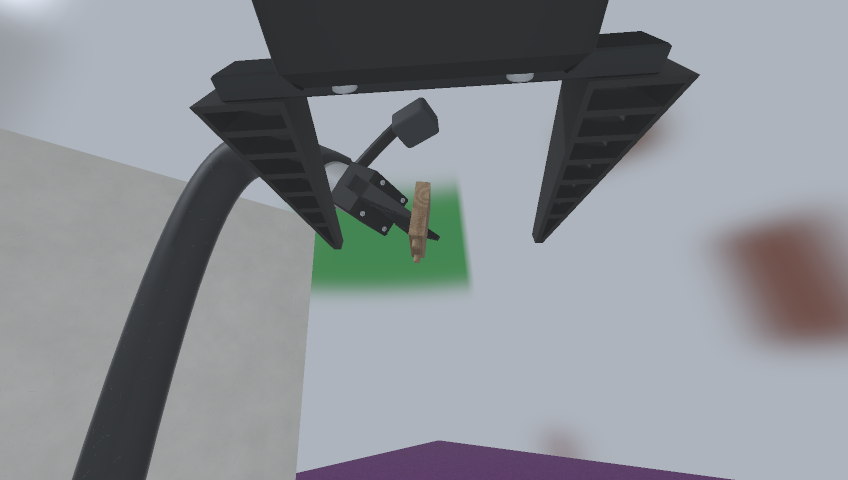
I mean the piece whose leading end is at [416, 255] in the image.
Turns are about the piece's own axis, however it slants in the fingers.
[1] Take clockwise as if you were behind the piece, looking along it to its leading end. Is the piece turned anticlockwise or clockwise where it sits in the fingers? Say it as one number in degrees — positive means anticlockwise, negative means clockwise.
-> 29.7
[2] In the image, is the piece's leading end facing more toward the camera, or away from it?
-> Toward
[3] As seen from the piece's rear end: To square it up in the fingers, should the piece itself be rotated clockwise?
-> Yes
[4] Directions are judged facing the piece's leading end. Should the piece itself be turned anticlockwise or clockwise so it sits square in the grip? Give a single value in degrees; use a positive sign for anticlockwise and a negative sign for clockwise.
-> 29.7
